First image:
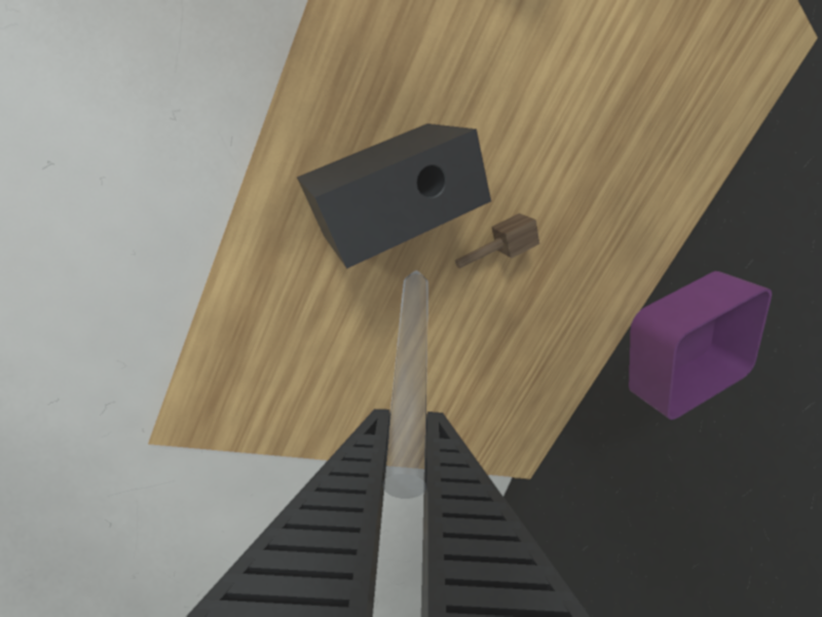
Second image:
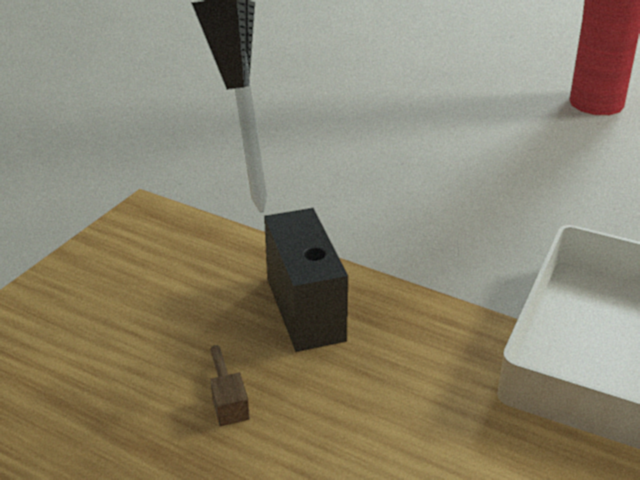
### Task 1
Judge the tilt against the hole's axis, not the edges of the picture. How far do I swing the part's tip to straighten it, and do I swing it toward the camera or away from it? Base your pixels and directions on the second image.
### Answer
24.5°, away from the camera
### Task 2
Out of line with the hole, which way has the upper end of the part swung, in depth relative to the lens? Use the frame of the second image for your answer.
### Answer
Away from the lens
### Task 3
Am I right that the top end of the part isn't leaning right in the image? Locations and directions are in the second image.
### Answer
Yes
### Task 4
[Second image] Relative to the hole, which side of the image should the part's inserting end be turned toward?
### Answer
Left
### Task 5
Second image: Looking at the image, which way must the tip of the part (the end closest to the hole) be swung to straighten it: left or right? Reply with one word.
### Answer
left
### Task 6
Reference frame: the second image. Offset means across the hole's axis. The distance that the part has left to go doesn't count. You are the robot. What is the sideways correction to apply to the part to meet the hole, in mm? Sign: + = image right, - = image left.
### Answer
+32 mm
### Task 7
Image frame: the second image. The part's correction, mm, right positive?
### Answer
32 mm
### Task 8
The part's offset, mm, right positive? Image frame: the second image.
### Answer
-32 mm
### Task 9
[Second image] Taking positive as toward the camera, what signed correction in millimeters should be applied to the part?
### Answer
+18 mm
